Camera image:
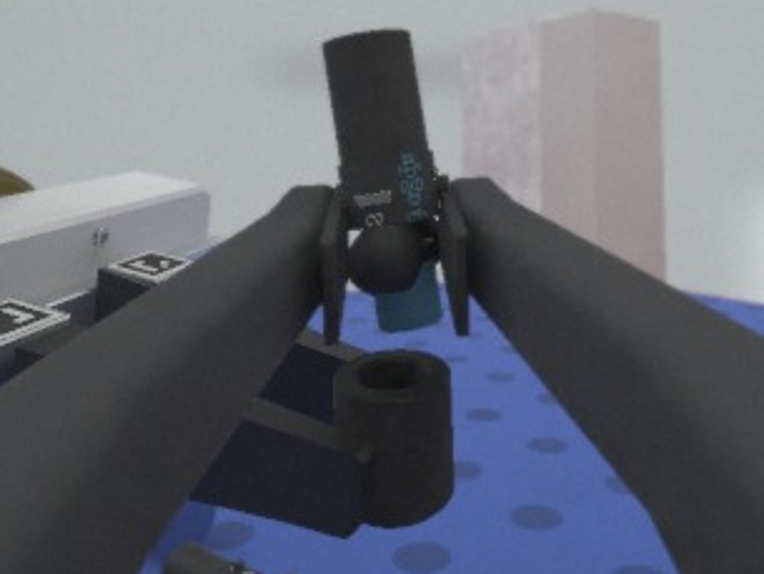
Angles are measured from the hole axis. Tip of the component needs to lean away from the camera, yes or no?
Yes
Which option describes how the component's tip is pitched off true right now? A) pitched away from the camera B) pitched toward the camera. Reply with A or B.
B
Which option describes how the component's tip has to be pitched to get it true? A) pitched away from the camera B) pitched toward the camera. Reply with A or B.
A
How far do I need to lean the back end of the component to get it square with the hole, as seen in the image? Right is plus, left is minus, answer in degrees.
7°
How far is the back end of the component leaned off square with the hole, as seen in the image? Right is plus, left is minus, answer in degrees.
-7°
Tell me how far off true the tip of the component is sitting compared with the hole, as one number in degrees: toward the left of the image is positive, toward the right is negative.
-7°
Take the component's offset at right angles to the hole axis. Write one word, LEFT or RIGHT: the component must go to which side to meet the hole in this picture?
LEFT
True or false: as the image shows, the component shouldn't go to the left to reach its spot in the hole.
False
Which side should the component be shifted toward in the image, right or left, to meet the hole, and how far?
Left, 4.0 mm
